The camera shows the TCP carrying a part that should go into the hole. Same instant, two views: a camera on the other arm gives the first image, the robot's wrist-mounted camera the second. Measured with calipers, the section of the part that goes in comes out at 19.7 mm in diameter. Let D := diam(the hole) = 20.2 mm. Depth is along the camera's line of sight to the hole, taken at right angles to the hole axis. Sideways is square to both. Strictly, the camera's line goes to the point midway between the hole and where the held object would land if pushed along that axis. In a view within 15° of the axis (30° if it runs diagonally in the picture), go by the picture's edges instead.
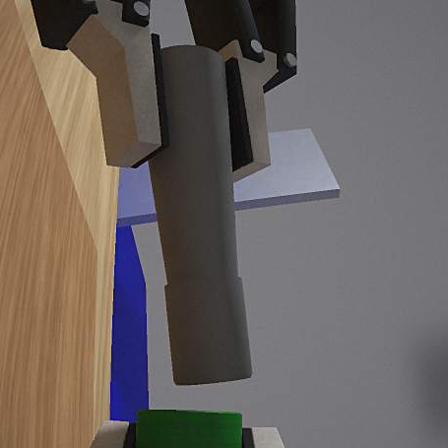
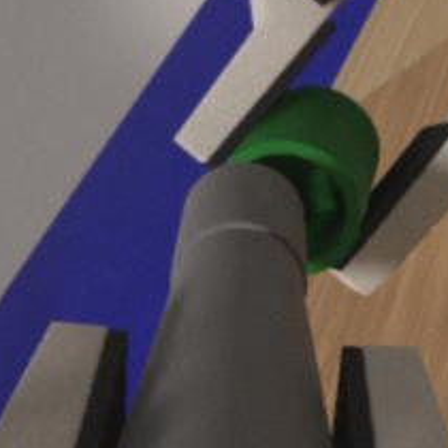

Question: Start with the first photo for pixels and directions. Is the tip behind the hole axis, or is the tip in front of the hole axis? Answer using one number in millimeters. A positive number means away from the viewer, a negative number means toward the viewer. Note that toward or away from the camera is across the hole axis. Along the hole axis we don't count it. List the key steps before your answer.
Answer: The first photo: tip at (213, 381), hole at (189, 412)
The second photo: tip at (243, 216), hole at (286, 211)
Let g be the gap along the axis, d the offset away from the first photo's camera, and s the offset to the right in the first photo
s ≈ 5.7 mm
In the first photo it looks 7.9 mm out along the axis: 1.0 g - 0.04 d = 7.9
In the second photo it looks 3.5 mm out along the axis: 0.45 g + 0.84 d - 0.29 s = 3.5
Solving: g = 8.0 mm, d = 1.9 mm
Final answer: +1.9

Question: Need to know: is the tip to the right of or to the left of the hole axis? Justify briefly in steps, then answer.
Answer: Tip at (213, 381), hole at (189, 412)
Gap along the axis ≈ 8.0 mm
Pushed straight in, it lands at (212, 413)
Its miss has a component of 23.4 px to the right
Scale that way ≈ 4.09 px/mm
Offset = 23.4 / 4.09 = 5.7 mm
Final answer: right

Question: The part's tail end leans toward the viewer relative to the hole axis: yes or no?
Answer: yes
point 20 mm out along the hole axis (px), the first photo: (191, 332)
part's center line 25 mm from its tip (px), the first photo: (203, 282)
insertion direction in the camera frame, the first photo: [-0.03, 0.95, -0.31]
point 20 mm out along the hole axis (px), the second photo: (262, 265)
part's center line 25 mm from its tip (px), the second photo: (238, 285)
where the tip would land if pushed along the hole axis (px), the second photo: (253, 196)

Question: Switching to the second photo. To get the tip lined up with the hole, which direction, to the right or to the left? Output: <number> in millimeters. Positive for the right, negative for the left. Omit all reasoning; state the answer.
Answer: +6.0

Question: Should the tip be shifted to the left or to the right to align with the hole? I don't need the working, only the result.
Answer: right
